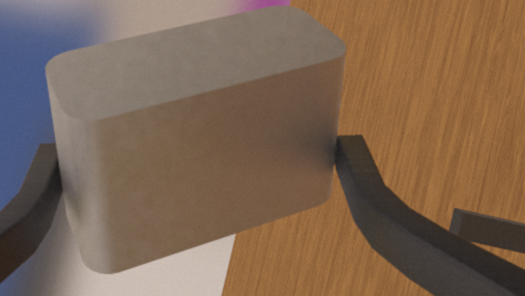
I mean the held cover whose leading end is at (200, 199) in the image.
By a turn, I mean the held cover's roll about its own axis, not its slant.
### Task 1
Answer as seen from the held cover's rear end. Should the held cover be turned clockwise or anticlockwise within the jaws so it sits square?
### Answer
Clockwise

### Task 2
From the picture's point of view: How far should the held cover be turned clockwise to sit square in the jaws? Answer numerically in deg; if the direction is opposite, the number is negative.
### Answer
23.6

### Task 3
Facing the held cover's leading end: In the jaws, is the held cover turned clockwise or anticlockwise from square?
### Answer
Clockwise

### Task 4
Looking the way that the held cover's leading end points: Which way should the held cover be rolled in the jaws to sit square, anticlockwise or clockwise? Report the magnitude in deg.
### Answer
23.6° clockwise
